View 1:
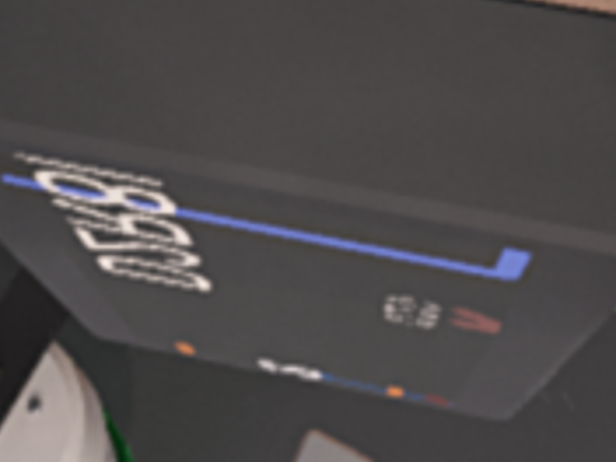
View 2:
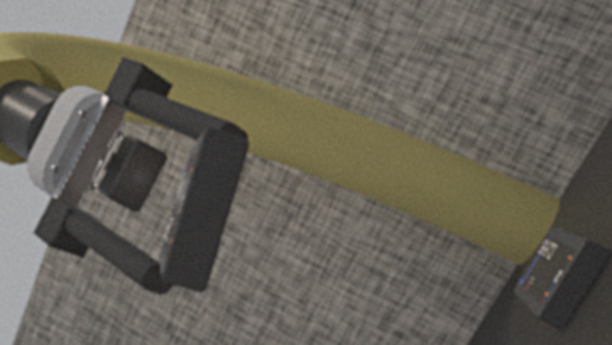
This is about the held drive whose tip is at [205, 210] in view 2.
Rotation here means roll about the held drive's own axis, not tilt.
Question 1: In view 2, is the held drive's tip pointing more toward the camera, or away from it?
toward

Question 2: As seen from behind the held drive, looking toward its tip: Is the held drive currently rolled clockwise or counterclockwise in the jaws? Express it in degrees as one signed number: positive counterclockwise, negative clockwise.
-11

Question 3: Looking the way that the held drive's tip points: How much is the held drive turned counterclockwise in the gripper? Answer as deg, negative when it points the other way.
-11
